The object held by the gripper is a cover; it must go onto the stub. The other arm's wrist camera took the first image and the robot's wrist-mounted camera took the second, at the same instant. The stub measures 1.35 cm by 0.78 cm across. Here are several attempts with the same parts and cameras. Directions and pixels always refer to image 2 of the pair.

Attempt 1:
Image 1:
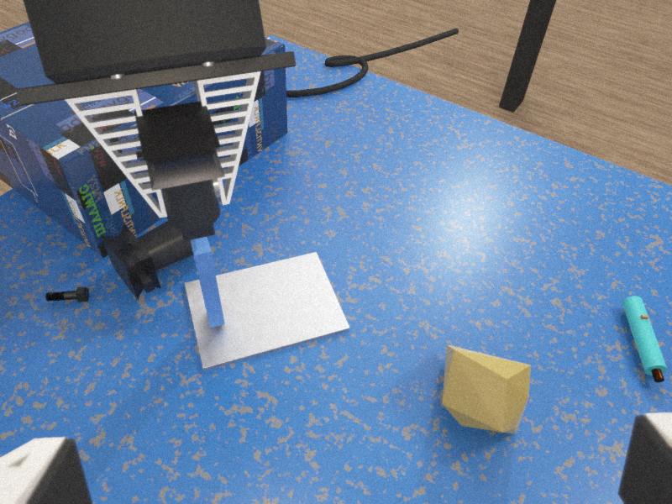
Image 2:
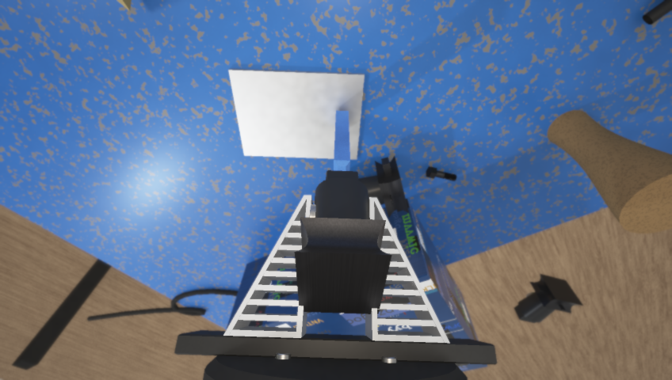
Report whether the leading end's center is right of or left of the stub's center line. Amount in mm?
0.0 mm
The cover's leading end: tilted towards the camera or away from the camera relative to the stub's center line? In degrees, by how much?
0 degrees
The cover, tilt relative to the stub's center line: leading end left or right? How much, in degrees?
0 degrees
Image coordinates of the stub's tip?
(341, 174)
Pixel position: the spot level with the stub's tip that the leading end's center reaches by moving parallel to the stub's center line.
(341, 174)

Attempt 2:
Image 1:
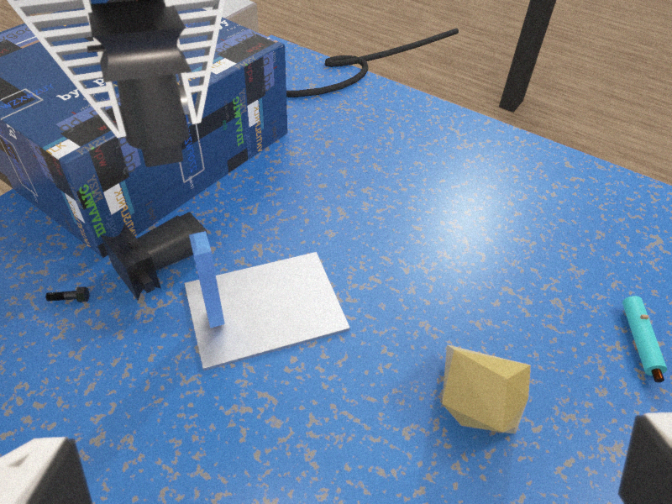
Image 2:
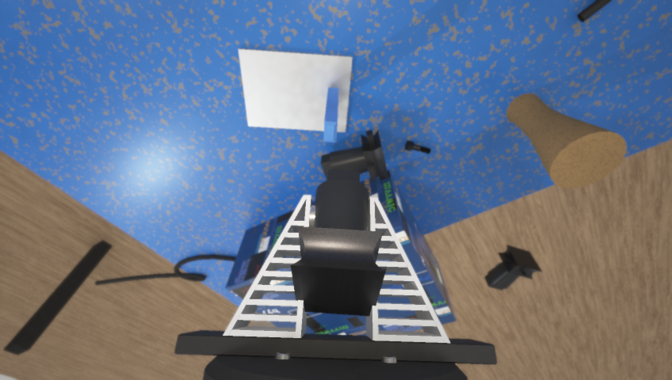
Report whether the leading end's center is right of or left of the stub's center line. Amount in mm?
Right, 7.3 mm
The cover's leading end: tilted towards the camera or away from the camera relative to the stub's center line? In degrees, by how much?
Towards, 7 degrees
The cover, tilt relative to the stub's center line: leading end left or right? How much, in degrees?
Right, 2 degrees
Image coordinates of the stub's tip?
(330, 133)
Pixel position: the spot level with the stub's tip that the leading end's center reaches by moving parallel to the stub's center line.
(342, 131)

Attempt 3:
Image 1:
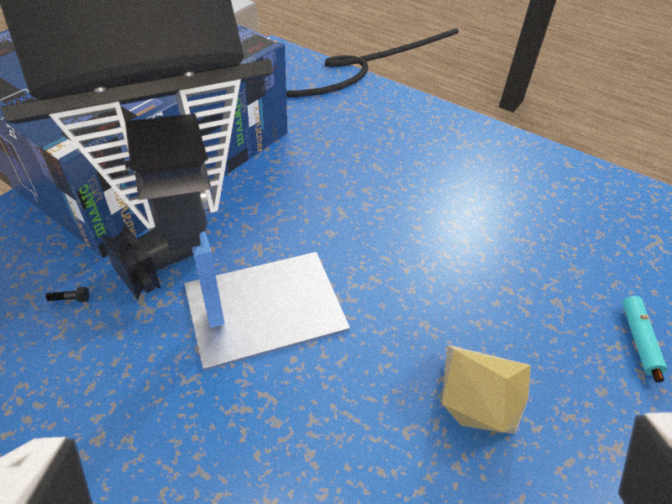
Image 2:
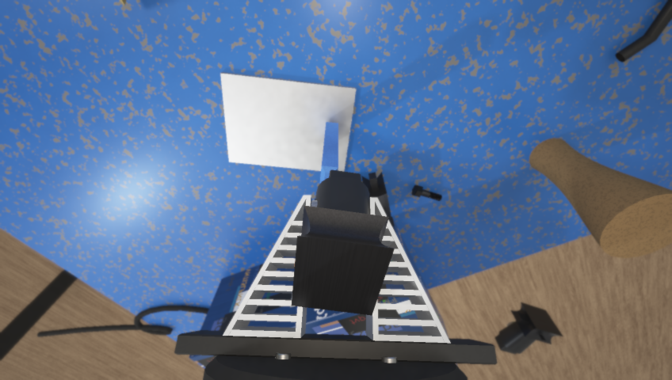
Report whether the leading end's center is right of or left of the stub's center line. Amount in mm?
Right, 6.5 mm
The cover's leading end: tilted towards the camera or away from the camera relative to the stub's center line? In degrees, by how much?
0 degrees
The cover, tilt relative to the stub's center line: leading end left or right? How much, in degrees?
Right, 2 degrees
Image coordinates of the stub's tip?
(328, 181)
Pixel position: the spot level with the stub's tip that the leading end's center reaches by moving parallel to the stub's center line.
(342, 182)

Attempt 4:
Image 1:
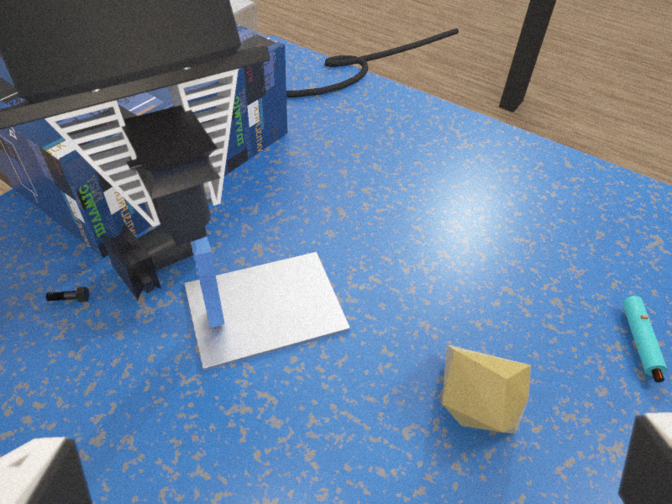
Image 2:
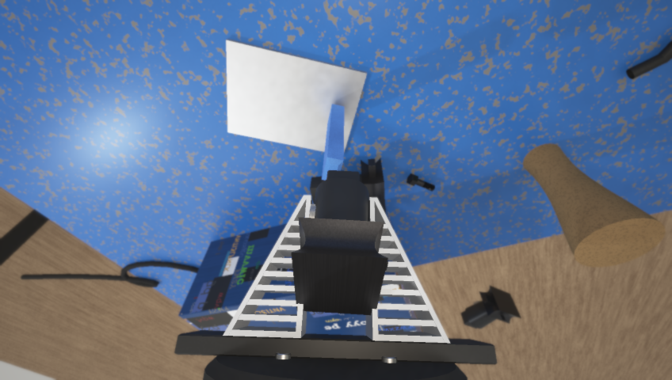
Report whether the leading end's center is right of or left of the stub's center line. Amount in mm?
Right, 4.9 mm
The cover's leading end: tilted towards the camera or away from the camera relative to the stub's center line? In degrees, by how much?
Away, 2 degrees
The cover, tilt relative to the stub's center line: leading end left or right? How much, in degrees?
Right, 1 degree
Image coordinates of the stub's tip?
(332, 172)
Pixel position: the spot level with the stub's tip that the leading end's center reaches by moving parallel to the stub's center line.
(342, 174)

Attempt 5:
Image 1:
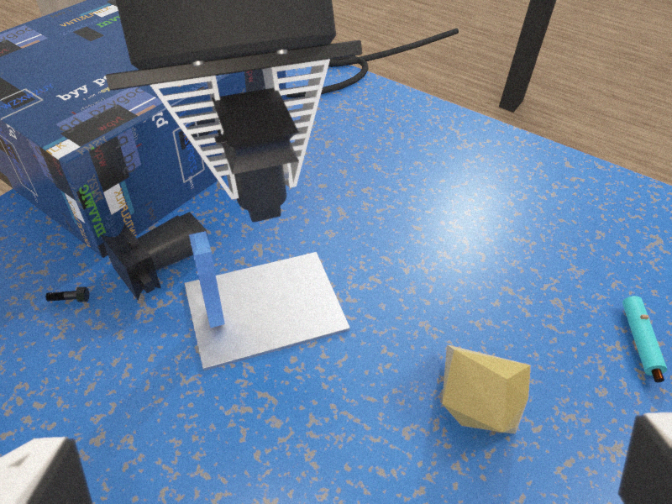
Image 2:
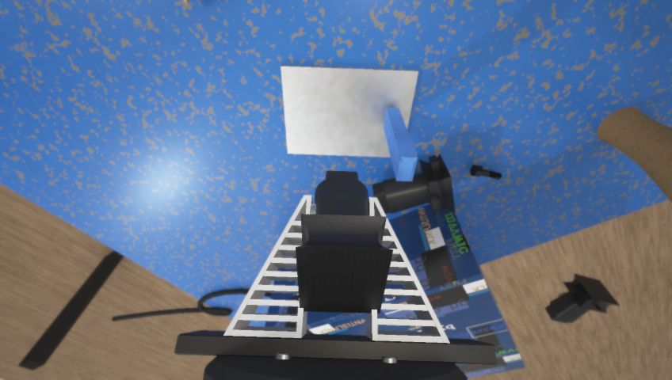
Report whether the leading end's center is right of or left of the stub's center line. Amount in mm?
Left, 30.8 mm
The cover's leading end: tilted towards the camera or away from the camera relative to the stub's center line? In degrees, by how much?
Away, 2 degrees
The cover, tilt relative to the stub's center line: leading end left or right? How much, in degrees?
Left, 1 degree
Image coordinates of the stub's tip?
(407, 172)
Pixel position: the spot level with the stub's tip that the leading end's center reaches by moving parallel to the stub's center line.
(341, 176)
